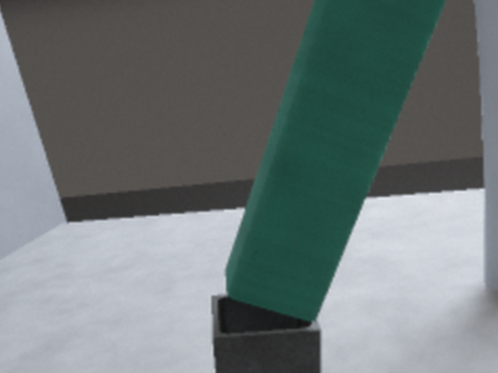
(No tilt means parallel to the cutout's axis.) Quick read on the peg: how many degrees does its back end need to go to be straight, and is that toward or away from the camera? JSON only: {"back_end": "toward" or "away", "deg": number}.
{"back_end": "toward", "deg": 3}
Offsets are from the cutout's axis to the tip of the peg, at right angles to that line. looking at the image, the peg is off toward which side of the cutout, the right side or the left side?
the right side
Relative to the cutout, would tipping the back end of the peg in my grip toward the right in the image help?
No
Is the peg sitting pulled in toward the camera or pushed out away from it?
Pulled in toward the camera, 2.1 mm.
